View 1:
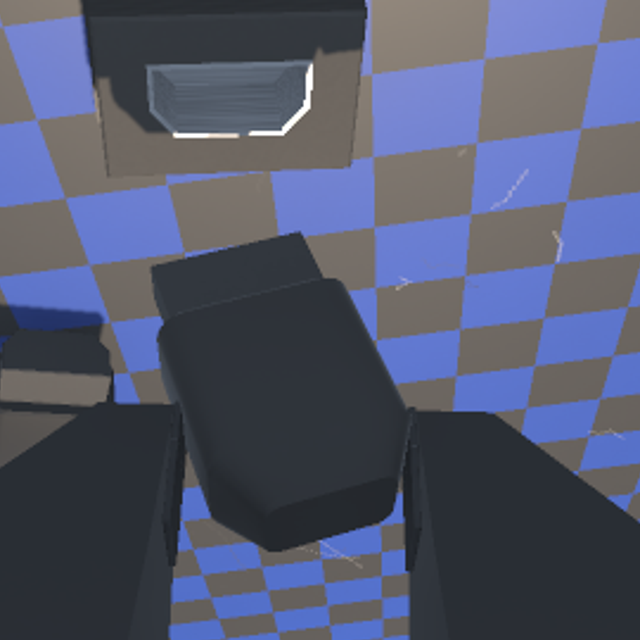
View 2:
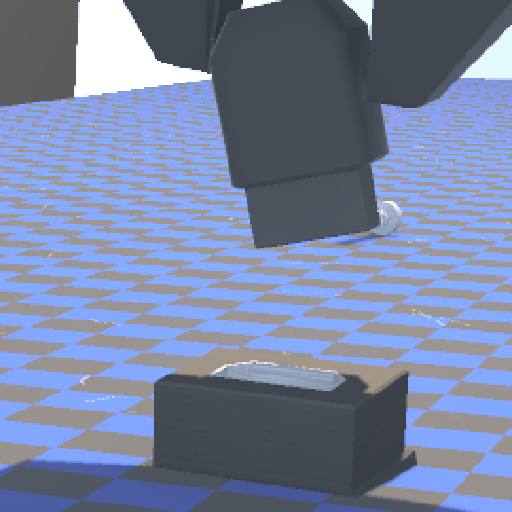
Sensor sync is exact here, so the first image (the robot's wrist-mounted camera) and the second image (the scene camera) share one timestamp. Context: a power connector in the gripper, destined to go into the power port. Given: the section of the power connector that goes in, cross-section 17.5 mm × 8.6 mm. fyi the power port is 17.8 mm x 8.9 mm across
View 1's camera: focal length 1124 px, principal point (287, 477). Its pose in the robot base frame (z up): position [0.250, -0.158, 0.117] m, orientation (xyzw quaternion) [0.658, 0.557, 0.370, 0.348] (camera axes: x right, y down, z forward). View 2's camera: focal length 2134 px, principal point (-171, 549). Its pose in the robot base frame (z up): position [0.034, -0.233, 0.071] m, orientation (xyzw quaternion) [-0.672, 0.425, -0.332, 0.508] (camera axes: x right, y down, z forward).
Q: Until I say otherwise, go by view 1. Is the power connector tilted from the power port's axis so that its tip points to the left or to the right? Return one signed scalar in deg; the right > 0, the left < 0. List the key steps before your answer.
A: Tip at (226, 274)
30 mm back along its center line: (315, 480)
If it were straight, that would be at (249, 490)
The difference has a component of 67.5 px to the right
At about 10.0 px/mm, that's 67.5 / 10.0 = 6.8 mm
Its back end leans asin(6.8 / 30) = 13° that way, so its tip points to the left
=> -13
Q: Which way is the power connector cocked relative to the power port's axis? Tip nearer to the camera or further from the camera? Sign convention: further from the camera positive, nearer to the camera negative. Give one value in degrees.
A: -1
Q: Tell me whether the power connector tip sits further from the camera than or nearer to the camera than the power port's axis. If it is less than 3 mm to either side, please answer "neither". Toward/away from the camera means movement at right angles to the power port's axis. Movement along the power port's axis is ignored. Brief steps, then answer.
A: View 1: tip at (226, 274), power port at (230, 100)
View 2: tip at (321, 235), power port at (281, 374)
Let g be the gap along the axis, d the offset away from view 1's camera, and s the offset to the right in view 1
s ≈ -2.6 mm
In view 1 it looks 18.6 mm out along the axis: 0.6 g + 0.8 d + 0.01 s = 18.6
In view 2 it looks 20.5 mm out along the axis: 0.96 g + 0.26 d + 0.08 s = 20.5
Solving: g = 19.2 mm, d = 8.9 mm
=> Further
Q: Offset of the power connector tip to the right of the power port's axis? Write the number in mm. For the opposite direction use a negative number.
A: -2.6
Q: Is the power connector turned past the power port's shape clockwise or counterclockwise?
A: counterclockwise
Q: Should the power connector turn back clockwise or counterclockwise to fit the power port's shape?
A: clockwise
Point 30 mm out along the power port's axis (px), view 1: (252, 283)
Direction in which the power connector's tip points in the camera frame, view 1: [-0.33, -0.78, 0.53]
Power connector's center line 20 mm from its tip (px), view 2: (297, 100)
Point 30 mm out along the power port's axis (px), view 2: (288, 171)
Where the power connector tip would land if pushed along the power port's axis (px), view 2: (316, 361)
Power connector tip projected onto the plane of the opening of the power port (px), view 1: (215, 164)
